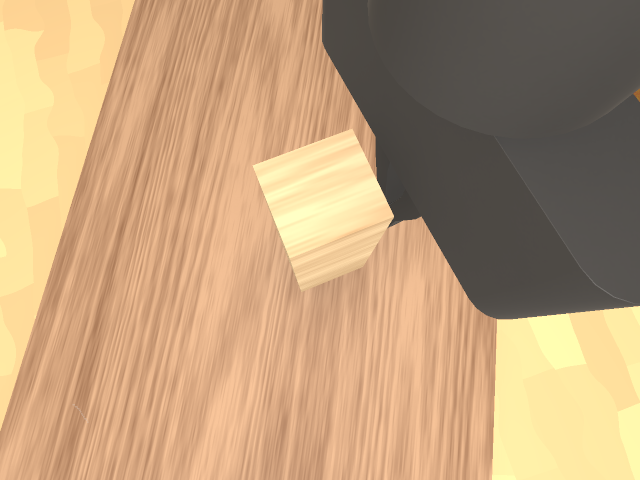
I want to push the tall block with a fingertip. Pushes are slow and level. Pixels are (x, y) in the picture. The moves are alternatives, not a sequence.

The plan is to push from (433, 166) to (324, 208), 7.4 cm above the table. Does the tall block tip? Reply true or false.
true

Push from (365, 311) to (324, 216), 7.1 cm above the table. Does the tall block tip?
Yes
